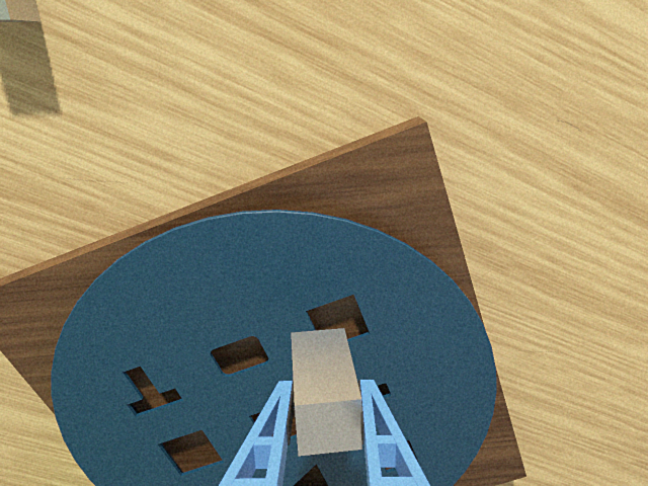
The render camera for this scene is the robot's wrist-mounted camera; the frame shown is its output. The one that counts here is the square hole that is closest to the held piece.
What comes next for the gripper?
Tilt the held piece's rear end 3 deg left, pivoting on its tip. Twist it 19 deg counterclockwise, as seen from its rear end. Shift the held piece 8.8 mm right and 8.4 mm away from the camera. Then guide it straight in.

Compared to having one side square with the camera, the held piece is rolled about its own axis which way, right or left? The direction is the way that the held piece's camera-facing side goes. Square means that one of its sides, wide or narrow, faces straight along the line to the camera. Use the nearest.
Right

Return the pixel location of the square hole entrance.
(338, 322)

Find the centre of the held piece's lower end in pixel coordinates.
(318, 352)

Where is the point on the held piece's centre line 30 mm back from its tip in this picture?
(326, 410)

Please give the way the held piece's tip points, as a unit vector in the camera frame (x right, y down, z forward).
[-0.10, -0.38, 0.92]

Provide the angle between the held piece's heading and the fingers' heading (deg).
7 deg

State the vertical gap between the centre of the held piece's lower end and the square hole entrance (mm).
30.7 mm

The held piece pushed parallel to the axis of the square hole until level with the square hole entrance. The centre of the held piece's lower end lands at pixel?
(316, 308)

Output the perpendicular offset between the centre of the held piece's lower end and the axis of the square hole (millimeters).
12.2 mm
